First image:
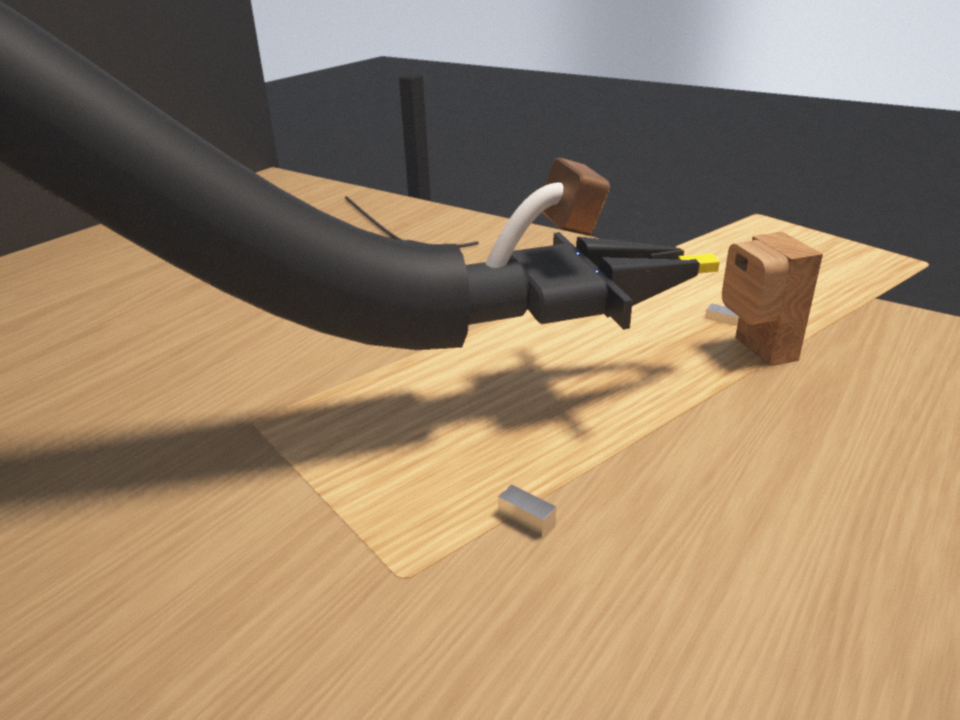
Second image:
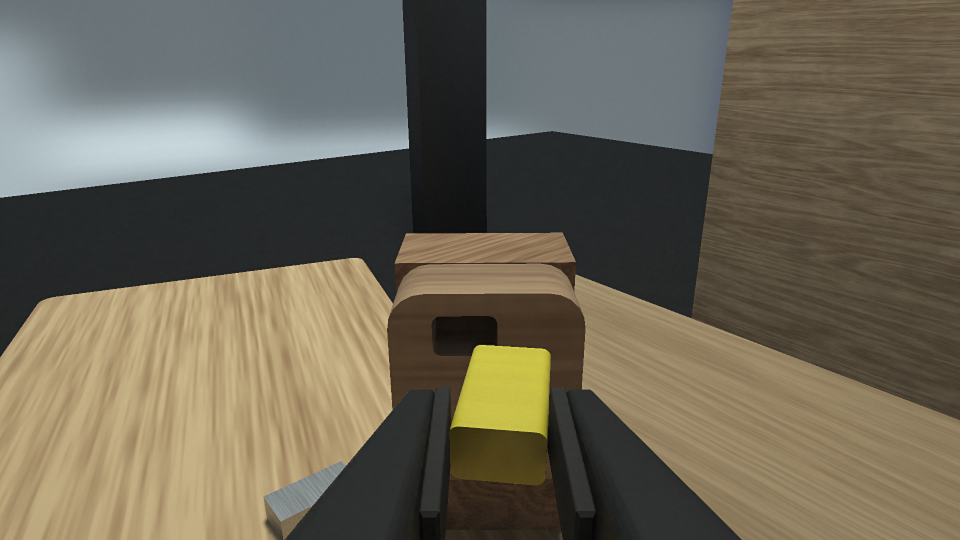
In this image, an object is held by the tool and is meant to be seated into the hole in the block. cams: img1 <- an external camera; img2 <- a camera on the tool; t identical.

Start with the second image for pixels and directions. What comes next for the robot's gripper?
Tilt the object's tail end 8° right, pivoting on its tip. Move the object 10.1 mm left and 8.3 mm farther from the camera. Then push it straight in.
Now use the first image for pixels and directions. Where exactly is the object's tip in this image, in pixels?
(714, 262)
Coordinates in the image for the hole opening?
(741, 262)
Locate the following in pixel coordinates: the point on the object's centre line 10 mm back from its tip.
(702, 263)
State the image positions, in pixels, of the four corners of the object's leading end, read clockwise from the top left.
(711, 252), (720, 260), (718, 272), (709, 264)
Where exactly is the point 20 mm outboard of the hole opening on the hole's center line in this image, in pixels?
(718, 265)
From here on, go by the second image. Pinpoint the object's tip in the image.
(511, 369)
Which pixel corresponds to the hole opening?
(464, 336)
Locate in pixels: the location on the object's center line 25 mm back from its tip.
(498, 448)
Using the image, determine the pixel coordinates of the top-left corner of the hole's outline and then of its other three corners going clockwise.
(431, 316), (497, 316), (497, 355), (432, 355)
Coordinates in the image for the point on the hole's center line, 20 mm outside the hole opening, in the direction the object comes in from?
(462, 377)
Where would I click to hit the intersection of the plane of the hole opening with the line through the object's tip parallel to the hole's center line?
(504, 304)
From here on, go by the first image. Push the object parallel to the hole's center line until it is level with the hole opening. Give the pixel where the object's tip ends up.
(750, 257)
